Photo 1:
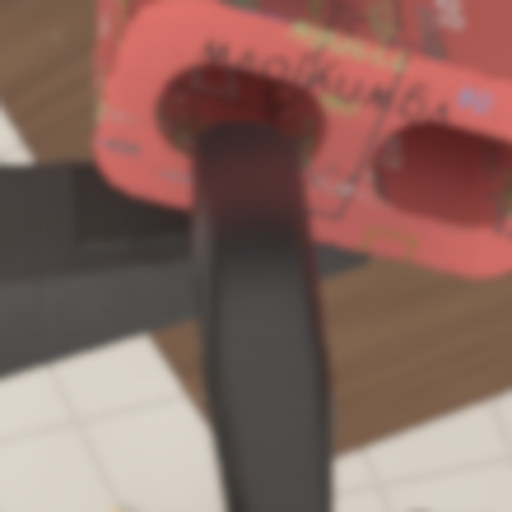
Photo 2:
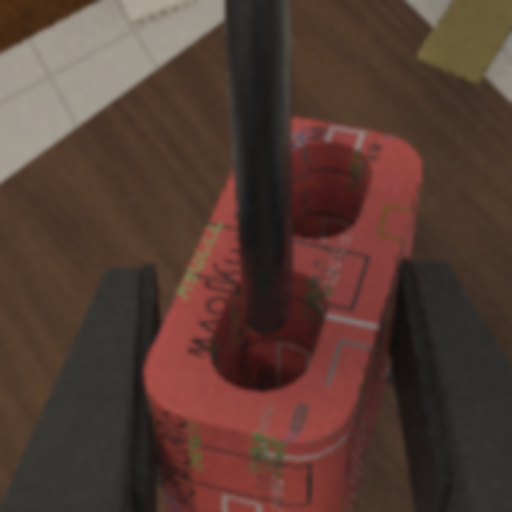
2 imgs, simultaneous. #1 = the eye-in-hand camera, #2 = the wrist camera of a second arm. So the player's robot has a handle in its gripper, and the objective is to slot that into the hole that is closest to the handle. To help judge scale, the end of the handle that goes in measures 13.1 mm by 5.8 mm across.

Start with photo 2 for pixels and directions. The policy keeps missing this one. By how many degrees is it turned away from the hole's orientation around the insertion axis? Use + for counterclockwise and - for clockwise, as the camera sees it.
12°
